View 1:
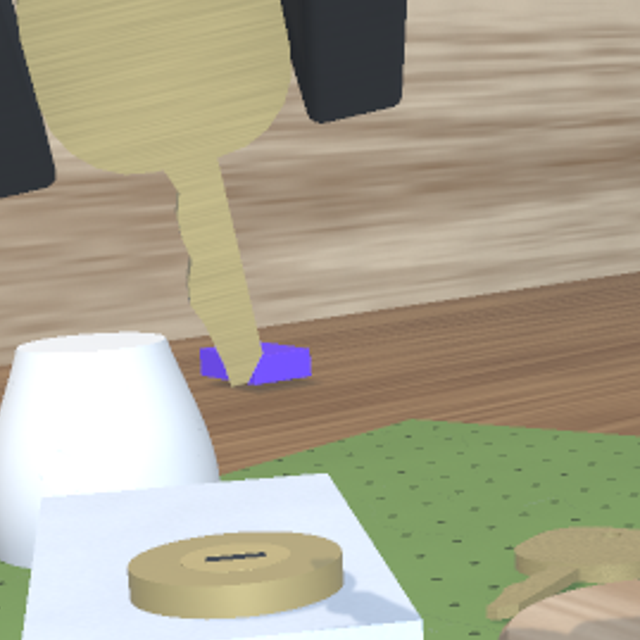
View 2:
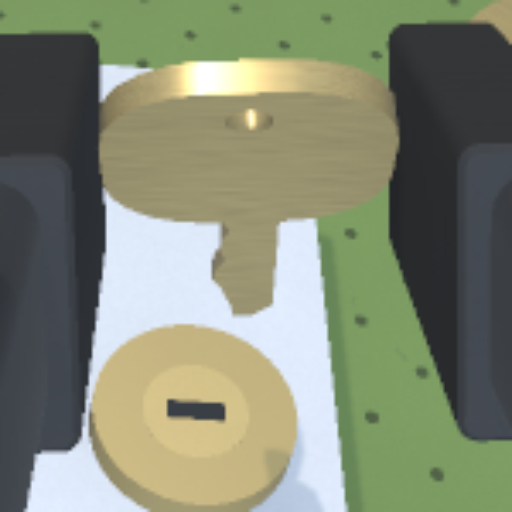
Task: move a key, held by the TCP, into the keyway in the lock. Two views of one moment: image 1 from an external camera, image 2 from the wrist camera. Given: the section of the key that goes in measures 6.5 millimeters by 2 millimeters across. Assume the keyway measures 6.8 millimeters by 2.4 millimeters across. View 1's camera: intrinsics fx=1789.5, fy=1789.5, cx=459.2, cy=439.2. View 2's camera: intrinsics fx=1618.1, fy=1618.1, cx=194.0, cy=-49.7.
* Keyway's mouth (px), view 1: [235, 557]
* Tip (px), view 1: [238, 380]
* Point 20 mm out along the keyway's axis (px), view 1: [222, 383]
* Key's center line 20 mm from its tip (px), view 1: [198, 215]
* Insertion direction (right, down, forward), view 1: [0.05, 0.98, 0.19]
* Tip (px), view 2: [241, 307]
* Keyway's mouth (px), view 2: [195, 410]
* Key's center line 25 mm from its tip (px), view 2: [244, 212]
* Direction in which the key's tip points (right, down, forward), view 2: [0.01, 0.54, 0.84]
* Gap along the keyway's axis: 20.2 mm
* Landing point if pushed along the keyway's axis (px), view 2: [210, 414]
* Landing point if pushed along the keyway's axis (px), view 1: [251, 556]
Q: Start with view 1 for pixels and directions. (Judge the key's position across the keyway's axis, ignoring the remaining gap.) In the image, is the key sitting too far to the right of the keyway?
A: Yes
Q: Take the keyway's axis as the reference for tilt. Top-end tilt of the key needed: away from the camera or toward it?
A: The top end needs tilting 17.6° away from the camera.
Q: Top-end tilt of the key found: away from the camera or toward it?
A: The top end is tilted 17.6° toward the camera.
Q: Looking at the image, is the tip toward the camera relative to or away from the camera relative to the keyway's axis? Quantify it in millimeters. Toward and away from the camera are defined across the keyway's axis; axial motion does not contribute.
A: 0.2 mm toward
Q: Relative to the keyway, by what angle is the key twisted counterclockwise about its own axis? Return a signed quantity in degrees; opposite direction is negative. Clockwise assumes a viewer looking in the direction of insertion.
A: 1.2
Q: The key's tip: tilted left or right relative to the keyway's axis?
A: Right
